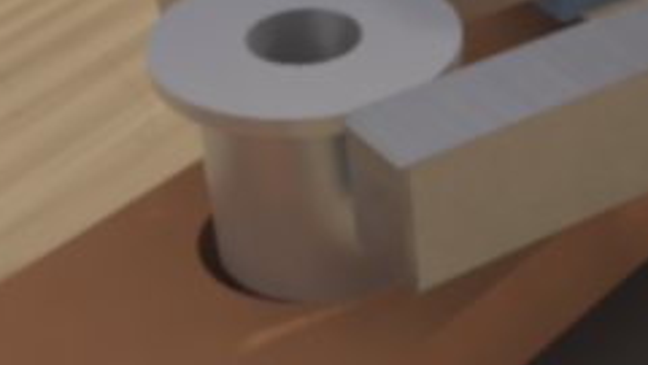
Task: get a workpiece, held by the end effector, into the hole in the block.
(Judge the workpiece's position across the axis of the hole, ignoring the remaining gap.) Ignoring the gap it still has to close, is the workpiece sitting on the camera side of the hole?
Yes
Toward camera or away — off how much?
1.5 mm toward the camera.
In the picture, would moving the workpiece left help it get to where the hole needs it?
Yes
